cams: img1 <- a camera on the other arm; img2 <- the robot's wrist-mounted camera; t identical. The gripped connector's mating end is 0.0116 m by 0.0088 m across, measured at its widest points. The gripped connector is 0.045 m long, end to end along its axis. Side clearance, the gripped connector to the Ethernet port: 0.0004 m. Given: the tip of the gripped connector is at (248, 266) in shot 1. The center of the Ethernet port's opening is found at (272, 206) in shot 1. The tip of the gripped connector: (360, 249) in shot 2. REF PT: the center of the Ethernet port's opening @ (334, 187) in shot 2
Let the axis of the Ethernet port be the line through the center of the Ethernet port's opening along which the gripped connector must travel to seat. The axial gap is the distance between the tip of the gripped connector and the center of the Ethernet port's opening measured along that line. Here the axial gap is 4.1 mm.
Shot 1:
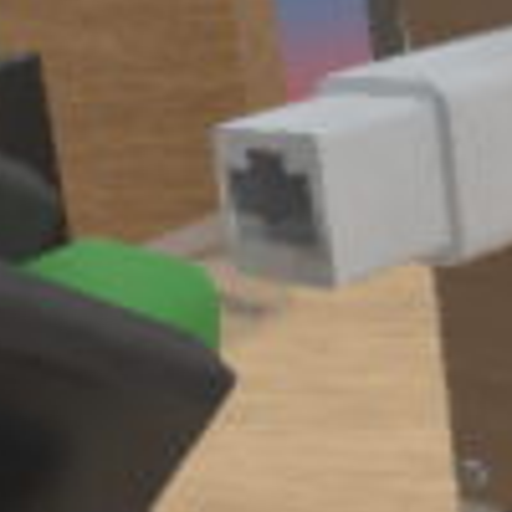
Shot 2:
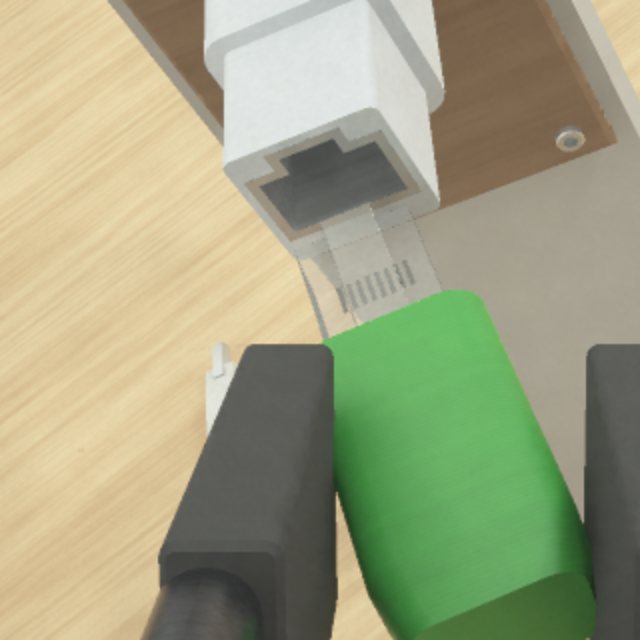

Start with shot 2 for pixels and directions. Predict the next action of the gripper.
Tilt the gripped connector's back end 11° left and 5° away from the camera, pivoting on its tip. Twist it 10° counterclockwise, as seen from its back end. Move the gripped connector 2.1 mm left and 4.6 mm toward the camera. Then push it straight in.
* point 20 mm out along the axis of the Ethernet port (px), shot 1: (110, 260)
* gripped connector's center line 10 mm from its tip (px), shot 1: (184, 296)
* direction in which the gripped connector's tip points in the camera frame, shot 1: [0.57, -0.30, 0.77]
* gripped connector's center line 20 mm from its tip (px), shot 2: (416, 397)
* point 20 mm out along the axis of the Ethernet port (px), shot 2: (344, 350)
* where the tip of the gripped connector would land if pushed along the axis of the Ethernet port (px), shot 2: (357, 218)
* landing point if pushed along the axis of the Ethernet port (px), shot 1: (279, 255)
